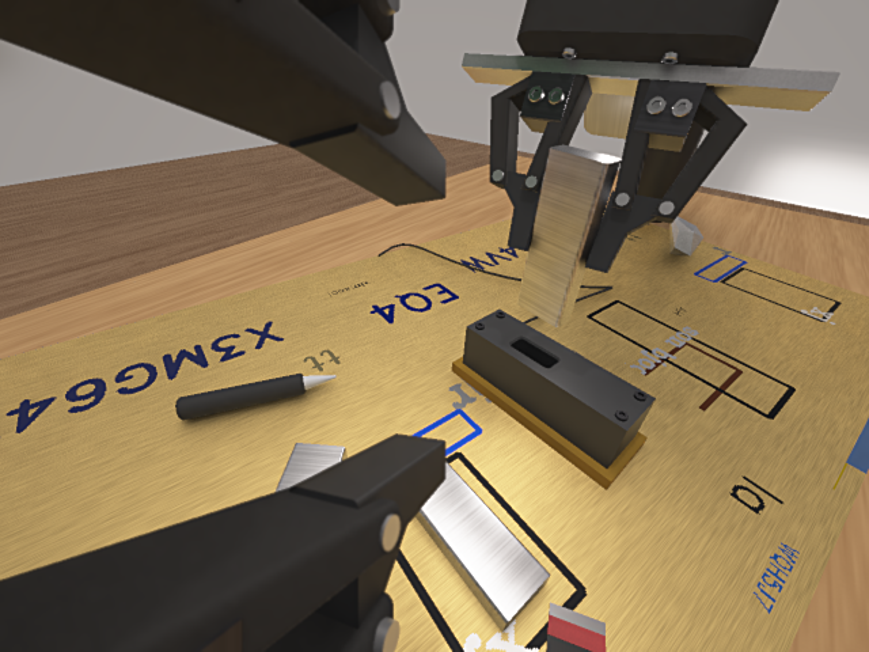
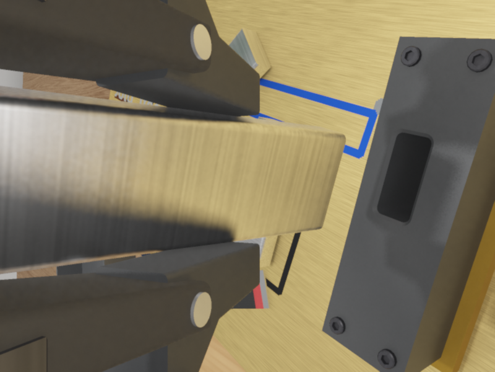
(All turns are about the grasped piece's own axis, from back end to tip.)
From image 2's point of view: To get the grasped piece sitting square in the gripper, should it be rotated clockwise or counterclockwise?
Counterclockwise
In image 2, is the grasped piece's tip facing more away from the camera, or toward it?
Away
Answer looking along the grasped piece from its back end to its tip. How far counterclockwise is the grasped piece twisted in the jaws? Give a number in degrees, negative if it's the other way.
-19
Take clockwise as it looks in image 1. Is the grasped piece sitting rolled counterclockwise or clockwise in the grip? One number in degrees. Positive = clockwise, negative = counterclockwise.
19
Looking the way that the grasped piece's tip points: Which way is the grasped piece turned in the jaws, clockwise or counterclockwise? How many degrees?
19° clockwise
